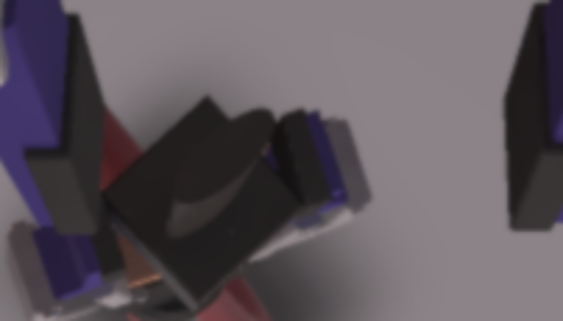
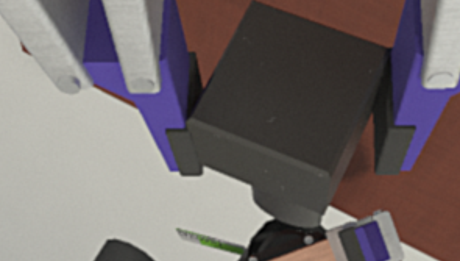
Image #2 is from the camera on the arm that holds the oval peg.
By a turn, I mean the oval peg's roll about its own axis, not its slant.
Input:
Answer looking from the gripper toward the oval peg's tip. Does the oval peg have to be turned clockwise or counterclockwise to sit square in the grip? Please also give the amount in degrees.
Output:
counterclockwise, 24°
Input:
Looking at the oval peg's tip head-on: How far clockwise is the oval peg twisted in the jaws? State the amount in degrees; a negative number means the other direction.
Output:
-24
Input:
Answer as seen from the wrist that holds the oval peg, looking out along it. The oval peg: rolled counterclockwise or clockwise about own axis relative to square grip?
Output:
clockwise
